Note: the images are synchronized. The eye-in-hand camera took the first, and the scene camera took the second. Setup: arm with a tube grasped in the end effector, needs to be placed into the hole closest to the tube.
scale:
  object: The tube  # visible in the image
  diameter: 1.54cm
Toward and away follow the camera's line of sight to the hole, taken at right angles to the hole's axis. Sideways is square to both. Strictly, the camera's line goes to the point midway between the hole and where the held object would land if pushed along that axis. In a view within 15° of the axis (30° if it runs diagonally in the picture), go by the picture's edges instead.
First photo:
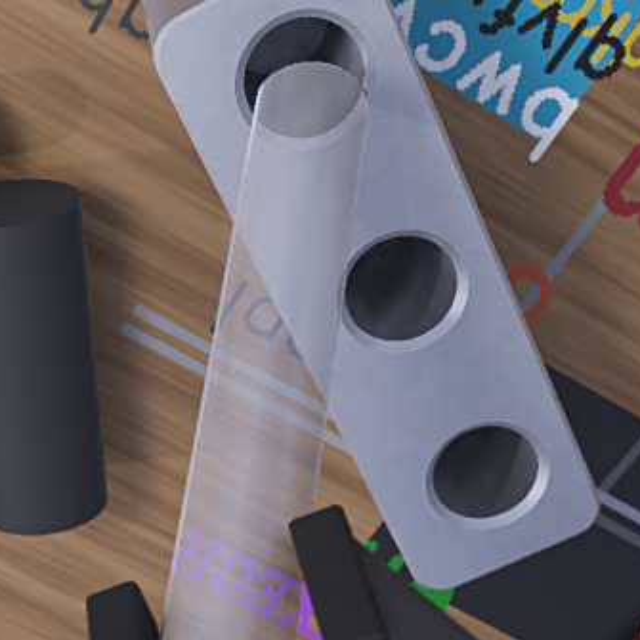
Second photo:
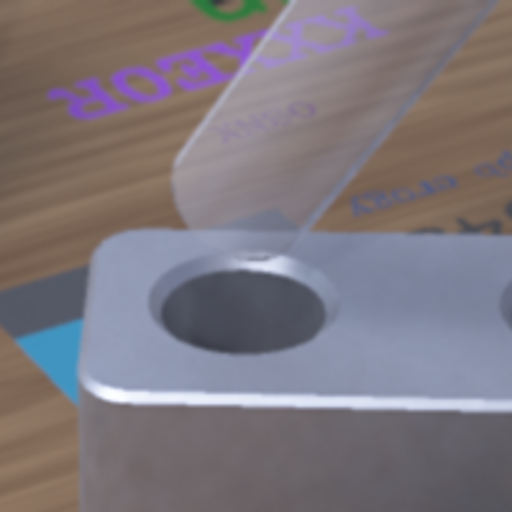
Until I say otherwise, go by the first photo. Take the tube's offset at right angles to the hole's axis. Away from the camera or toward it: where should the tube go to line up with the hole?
Away from it
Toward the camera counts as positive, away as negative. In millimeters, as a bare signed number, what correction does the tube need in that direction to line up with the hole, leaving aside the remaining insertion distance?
-0.9
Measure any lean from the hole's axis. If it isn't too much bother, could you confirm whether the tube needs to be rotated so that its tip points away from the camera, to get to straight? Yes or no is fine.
Yes
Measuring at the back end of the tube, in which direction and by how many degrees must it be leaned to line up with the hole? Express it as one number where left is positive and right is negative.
-26°
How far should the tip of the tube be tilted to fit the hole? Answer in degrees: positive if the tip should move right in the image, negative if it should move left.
-26°
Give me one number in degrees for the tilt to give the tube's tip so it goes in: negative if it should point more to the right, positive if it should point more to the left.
+26°
